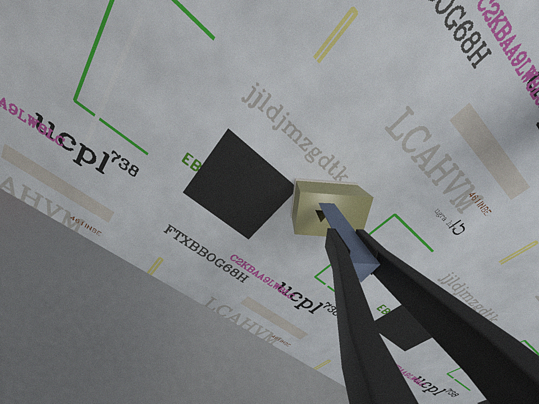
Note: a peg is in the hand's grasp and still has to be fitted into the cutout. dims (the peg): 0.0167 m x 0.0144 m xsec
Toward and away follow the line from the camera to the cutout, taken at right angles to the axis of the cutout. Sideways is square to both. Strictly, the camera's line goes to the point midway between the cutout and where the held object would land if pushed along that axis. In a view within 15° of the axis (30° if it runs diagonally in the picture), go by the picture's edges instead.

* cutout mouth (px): (322, 214)
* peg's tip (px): (325, 207)
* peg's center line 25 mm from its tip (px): (331, 217)
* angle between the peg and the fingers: 3°
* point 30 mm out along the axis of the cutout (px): (329, 228)
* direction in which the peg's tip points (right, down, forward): [0.04, -0.36, 0.93]
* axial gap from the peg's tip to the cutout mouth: 4 mm
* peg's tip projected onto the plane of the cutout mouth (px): (324, 205)

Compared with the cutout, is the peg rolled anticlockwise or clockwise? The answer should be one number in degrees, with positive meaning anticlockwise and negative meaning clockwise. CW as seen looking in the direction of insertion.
+2

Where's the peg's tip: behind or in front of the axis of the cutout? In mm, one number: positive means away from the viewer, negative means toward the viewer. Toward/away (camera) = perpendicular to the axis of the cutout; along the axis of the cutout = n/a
-8

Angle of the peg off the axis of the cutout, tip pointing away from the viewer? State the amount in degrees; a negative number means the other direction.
+1
